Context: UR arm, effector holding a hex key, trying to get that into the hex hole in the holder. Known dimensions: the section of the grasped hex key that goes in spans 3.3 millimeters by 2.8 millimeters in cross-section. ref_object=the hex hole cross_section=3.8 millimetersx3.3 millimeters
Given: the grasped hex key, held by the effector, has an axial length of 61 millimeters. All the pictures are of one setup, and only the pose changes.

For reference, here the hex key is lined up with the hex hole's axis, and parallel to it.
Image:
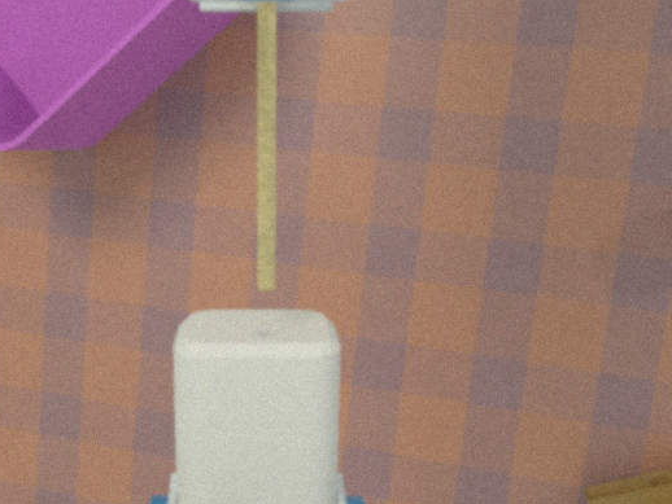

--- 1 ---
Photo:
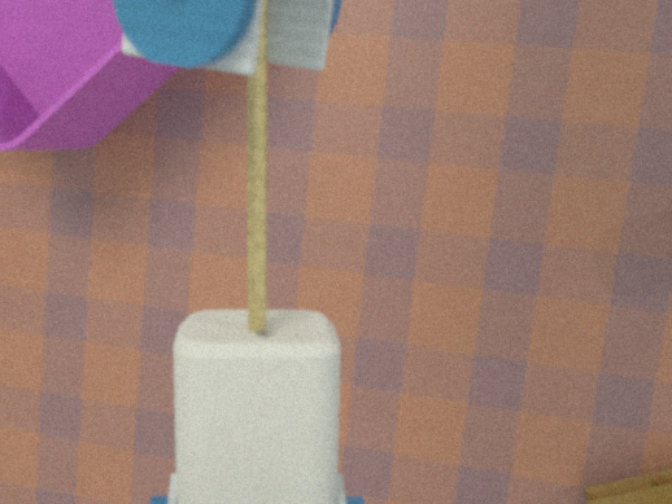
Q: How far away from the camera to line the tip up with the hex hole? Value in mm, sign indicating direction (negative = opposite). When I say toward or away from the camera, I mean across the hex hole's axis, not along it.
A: -1.4

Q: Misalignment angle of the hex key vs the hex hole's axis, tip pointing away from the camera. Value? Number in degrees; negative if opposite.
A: 2
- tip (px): (257, 330)
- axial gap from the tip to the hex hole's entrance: 0.2 mm

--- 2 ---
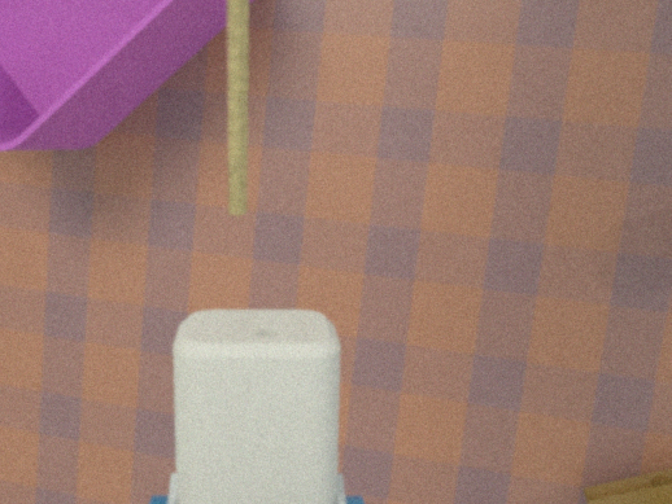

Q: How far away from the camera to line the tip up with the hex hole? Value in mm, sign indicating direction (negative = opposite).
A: -0.3

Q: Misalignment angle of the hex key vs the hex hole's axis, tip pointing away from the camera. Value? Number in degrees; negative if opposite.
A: 19
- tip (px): (237, 212)
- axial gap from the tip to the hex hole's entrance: 20.1 mm

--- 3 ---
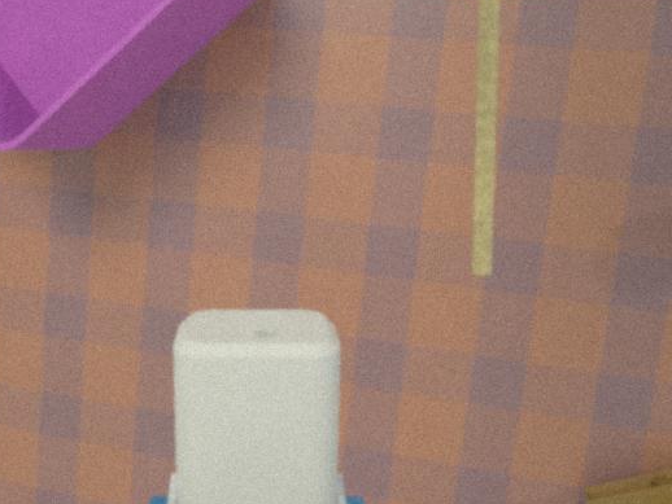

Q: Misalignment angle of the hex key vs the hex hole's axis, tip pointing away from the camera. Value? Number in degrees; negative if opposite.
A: 5
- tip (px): (481, 273)
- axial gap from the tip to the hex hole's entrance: 10.5 mm

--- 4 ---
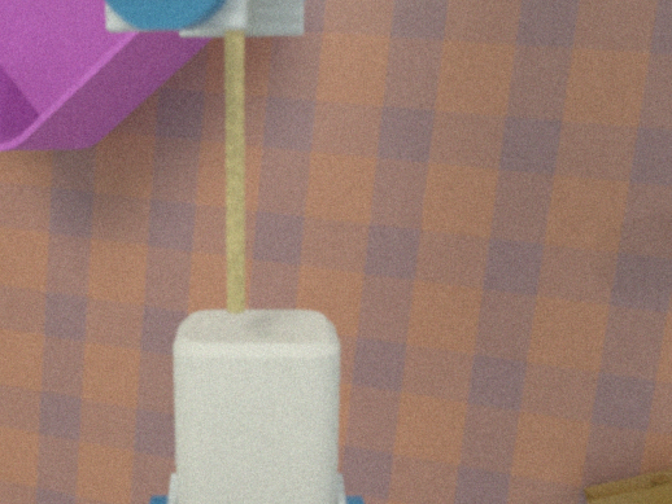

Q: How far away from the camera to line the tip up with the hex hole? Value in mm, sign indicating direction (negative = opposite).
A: 0.6

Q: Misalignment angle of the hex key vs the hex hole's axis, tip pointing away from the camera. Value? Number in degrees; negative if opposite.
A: 0
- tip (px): (236, 311)
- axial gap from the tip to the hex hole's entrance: 4.0 mm

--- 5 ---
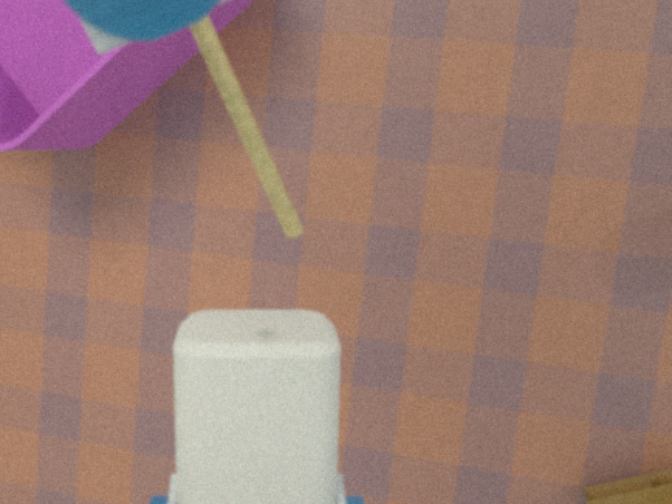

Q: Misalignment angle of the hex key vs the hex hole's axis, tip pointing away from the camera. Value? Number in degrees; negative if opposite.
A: 23
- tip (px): (295, 233)
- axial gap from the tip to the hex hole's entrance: 16.7 mm

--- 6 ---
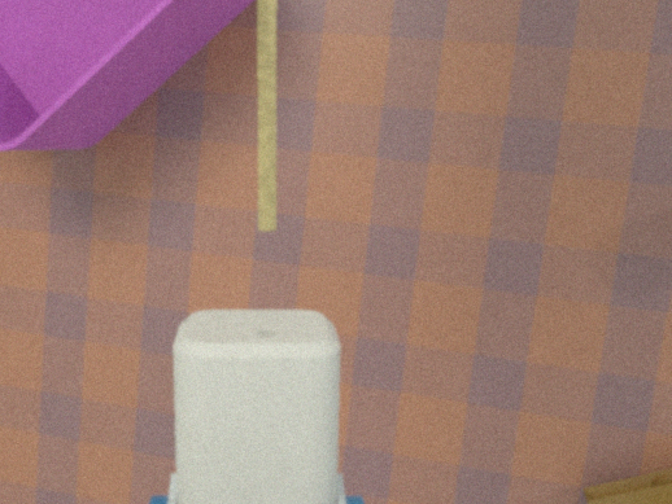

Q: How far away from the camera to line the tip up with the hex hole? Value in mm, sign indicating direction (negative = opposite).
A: 0.0

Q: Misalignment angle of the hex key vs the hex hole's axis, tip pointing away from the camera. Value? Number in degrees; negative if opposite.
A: 0
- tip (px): (267, 229)
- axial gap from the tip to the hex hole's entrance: 17.3 mm

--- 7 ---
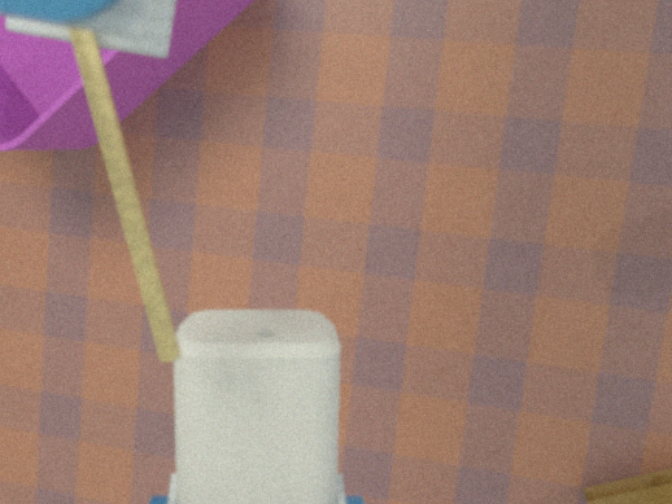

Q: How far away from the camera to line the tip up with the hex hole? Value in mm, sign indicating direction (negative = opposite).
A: 20.7

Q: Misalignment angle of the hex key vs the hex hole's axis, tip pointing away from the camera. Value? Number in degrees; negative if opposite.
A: 4
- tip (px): (171, 358)
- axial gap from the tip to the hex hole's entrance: 3.4 mm
